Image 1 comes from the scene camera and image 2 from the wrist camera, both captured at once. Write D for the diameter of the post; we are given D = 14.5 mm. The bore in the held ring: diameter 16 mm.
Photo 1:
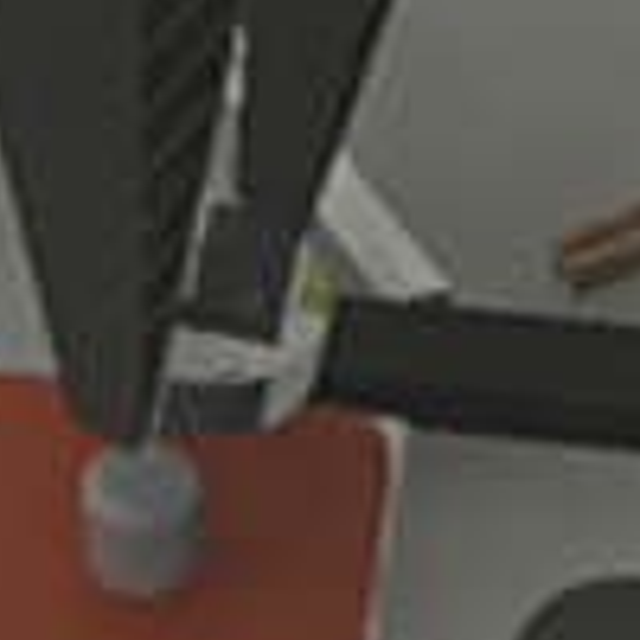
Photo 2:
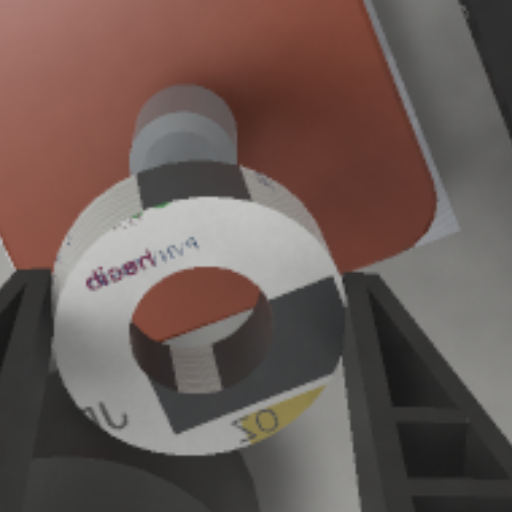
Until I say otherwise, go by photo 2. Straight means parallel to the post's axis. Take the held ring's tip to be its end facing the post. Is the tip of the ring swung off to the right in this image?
No.

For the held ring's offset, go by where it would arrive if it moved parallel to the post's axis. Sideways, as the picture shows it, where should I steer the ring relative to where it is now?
Further left

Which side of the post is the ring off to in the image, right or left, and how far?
Right, 2.1 mm

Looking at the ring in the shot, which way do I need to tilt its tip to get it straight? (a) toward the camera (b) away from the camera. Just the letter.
b

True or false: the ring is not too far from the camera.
False
